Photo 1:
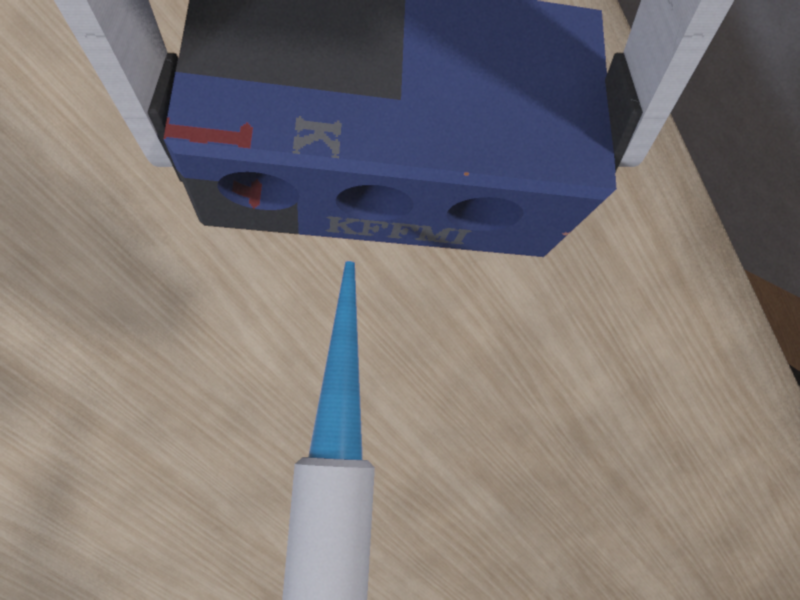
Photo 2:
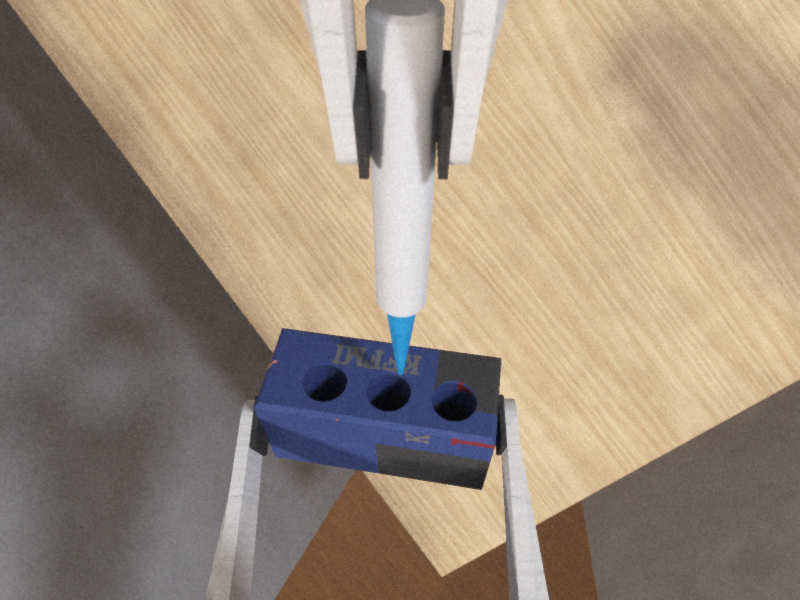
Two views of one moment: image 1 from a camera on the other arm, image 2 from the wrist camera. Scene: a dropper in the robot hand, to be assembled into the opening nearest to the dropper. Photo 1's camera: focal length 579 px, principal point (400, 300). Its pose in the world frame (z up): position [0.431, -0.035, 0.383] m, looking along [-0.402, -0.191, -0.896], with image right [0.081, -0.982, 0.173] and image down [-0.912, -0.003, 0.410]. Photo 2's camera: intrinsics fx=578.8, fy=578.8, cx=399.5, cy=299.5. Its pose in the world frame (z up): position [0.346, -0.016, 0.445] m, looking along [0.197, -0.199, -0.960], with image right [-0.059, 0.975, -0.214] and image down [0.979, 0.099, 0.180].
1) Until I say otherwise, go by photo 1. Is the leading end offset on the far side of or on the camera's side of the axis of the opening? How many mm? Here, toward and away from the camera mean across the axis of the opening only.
0 mm

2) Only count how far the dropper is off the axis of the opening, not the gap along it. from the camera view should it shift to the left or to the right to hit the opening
to the right

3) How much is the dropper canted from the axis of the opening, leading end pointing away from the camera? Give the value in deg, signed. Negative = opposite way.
-3

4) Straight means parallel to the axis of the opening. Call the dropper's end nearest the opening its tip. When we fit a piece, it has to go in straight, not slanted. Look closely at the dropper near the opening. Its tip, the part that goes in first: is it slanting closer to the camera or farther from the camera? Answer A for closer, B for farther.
A

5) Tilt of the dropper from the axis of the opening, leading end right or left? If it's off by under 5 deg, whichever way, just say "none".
none
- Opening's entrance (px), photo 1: (374, 203)
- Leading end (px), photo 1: (350, 262)
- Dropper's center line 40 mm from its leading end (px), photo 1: (330, 521)
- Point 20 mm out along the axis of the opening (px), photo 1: (368, 317)
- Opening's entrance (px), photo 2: (388, 391)
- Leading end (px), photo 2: (400, 372)
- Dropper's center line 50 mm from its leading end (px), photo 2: (402, 242)
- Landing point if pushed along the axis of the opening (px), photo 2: (400, 390)
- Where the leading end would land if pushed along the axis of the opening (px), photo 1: (354, 203)
